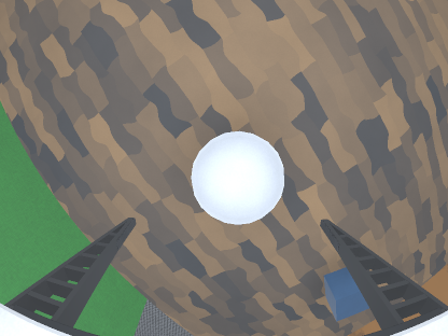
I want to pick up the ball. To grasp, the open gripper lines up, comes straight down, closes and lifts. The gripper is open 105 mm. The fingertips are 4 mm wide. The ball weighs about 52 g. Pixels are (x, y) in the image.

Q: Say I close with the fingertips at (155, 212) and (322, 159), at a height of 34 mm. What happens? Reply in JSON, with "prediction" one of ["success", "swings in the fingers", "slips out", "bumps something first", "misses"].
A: {"prediction": "success"}
